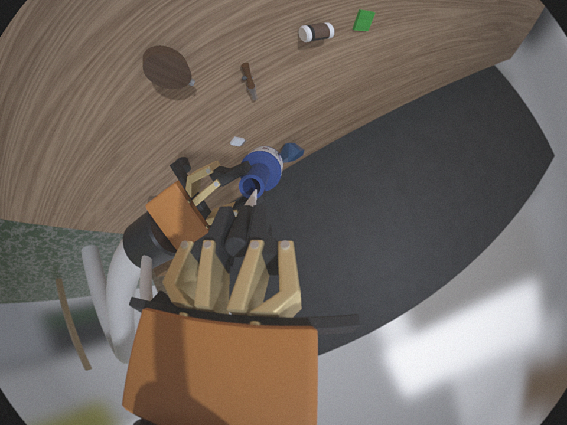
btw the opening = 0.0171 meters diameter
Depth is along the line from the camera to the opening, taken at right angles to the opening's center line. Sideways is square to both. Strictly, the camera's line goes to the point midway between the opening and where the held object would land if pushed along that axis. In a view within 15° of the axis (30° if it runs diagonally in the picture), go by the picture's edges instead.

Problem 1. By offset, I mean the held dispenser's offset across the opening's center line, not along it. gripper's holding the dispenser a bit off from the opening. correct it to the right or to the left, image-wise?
to the left
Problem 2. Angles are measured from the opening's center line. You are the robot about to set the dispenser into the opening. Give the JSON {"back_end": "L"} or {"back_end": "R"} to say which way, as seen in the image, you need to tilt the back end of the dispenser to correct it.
{"back_end": "L"}
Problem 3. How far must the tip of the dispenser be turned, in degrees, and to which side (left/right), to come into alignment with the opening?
2 degrees, right
